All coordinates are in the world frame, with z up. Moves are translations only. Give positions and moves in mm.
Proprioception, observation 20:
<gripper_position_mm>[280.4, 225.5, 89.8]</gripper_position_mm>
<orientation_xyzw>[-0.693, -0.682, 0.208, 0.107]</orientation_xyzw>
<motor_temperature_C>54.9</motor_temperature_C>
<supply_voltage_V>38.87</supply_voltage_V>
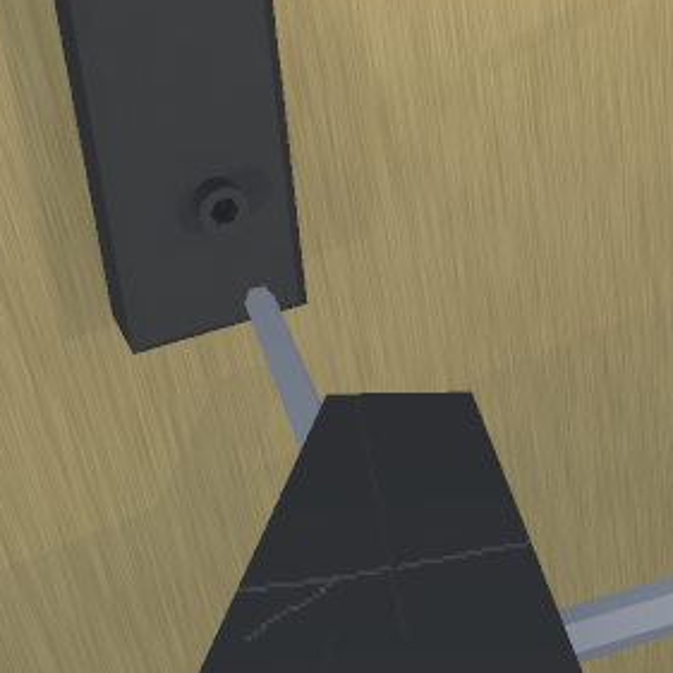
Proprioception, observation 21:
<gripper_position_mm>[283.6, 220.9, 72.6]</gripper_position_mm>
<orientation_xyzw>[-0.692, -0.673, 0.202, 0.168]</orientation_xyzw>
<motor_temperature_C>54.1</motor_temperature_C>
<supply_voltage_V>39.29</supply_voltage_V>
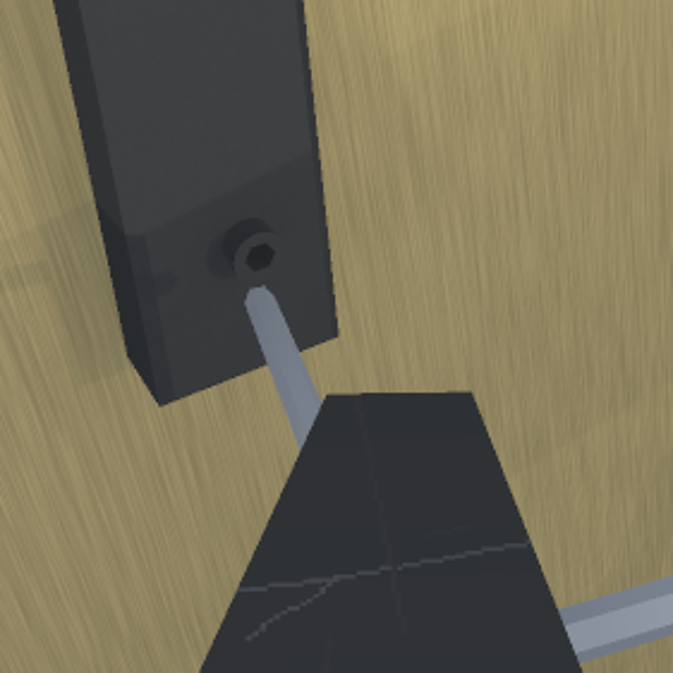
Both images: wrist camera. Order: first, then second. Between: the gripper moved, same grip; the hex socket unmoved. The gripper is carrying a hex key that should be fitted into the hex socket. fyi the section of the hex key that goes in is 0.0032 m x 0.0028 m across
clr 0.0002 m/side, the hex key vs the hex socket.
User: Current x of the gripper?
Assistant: 283.6

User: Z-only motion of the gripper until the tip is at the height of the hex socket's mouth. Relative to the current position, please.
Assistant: [0.0, 0.0, -7.5]

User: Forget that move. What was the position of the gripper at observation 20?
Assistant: [280.4, 225.5, 89.8]
